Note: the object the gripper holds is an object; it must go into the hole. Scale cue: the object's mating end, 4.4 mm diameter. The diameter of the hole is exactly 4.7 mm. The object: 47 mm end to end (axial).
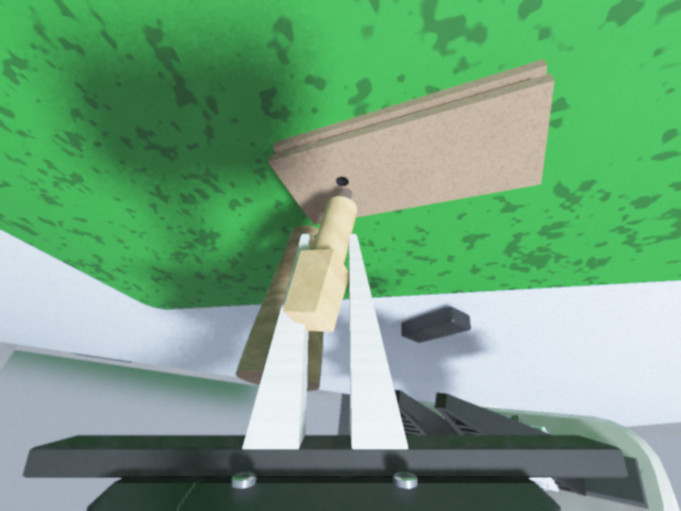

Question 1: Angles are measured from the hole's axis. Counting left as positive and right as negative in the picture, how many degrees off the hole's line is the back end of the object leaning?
5.9°

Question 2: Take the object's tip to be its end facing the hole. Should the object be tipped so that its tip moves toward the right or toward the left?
Its tip should move toward the left.

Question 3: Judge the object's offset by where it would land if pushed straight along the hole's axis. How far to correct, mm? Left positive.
2 mm

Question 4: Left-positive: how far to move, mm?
2 mm

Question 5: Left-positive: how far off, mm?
-2 mm
